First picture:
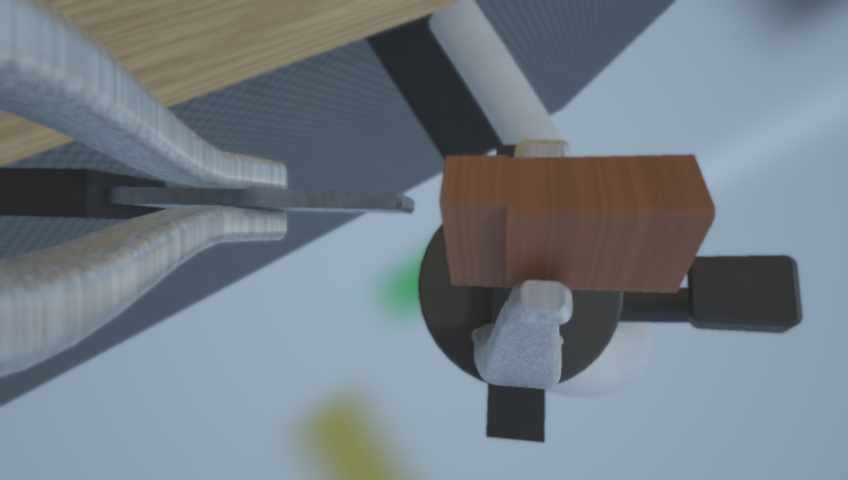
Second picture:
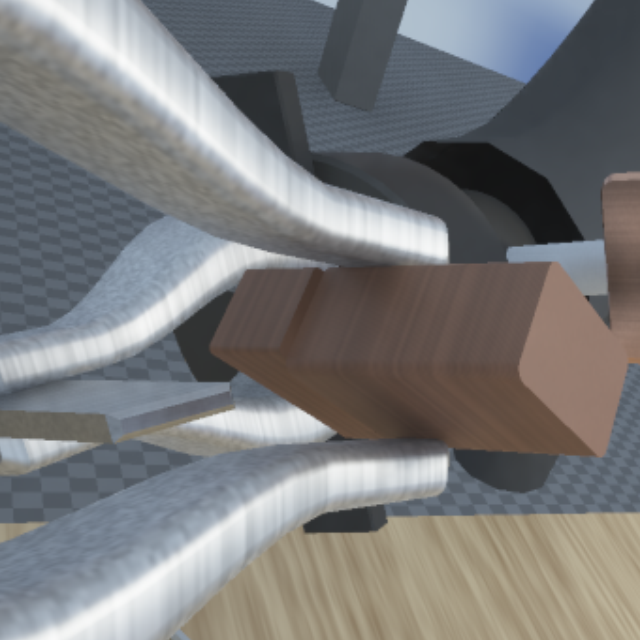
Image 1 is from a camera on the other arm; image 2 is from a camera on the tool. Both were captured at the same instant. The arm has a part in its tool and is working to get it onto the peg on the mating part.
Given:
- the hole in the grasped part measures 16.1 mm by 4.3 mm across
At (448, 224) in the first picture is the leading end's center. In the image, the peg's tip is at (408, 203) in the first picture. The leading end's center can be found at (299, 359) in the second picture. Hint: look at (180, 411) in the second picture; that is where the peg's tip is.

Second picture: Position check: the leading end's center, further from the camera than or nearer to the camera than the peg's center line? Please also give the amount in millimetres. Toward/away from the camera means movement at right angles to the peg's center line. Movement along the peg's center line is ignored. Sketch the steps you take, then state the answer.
The second picture: leading end at (299, 359), peg at (180, 411)
The first picture: leading end at (448, 224), peg at (408, 203)
Let g be the gap along the axis, d the offset away from the second picture's camera, and s the offset downward in the second picture
s ≈ -6.3 mm
In the second picture it looks 11.9 mm out along the axis: 0.58 g + 0.81 d + 0.04 s = 11.9
In the first picture it looks 7.0 mm out along the axis: 0.98 g - 0.18 d + 0.06 s = 7.0
Solving: g = 9.1 mm, d = 8.5 mm
Answer: further, 8.5 mm
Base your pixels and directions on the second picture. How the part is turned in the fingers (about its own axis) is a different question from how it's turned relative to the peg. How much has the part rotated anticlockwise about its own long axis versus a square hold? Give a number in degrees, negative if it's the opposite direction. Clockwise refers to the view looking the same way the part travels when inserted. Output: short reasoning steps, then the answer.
Across its leading end, its midline runs from (282, 399) to (316, 321)
Square in the fingers, that would run from (299, 404) to (300, 314)
So it's rolled about 27° clockwise
Answer: -27
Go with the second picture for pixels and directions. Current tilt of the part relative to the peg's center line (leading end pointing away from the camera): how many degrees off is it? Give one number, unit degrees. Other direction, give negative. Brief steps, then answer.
If it were straight, the part would be seen about 42° from end-on
It's seen about 44° from end-on
Its rear end leans 44 - 42 = 2° further from the camera, so its leading end points nearer to the camera
Answer: -2
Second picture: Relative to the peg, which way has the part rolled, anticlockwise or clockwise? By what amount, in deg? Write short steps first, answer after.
Across its leading end, its midline runs from (282, 399) to (316, 321)
Matched to the peg, that would run from (308, 403) to (291, 314)
So it's rolled about 41° clockwise
Answer: clockwise, 41°
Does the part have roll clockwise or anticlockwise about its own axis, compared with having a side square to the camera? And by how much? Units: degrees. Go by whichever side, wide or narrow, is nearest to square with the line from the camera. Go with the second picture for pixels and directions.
clockwise, 29°
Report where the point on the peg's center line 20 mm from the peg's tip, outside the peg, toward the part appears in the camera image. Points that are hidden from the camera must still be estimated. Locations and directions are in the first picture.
(510, 206)
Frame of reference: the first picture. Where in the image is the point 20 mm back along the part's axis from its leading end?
(567, 225)
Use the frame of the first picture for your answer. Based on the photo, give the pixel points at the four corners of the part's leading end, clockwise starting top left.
(445, 154), (456, 242), (451, 286), (438, 200)
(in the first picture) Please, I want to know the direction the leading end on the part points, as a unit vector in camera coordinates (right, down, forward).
[-0.98, -0.01, 0.18]
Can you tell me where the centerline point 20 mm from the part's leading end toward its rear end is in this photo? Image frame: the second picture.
(438, 362)
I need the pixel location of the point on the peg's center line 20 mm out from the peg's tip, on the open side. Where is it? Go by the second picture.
(310, 415)
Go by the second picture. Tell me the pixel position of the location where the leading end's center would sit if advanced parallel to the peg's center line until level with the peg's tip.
(245, 359)
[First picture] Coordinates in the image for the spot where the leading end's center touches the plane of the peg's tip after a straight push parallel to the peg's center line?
(397, 223)
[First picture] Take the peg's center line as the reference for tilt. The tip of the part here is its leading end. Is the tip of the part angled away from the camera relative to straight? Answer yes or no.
yes
